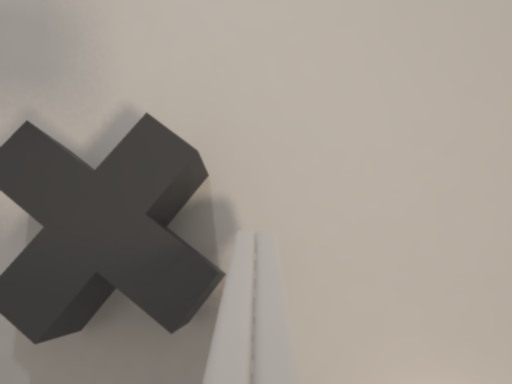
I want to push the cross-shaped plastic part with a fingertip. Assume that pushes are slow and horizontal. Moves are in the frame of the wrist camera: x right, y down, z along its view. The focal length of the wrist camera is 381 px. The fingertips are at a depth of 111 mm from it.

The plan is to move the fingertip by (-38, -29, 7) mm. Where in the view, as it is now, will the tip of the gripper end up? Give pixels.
(133, 145)

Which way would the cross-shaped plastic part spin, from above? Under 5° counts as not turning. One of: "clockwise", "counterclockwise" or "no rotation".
counterclockwise
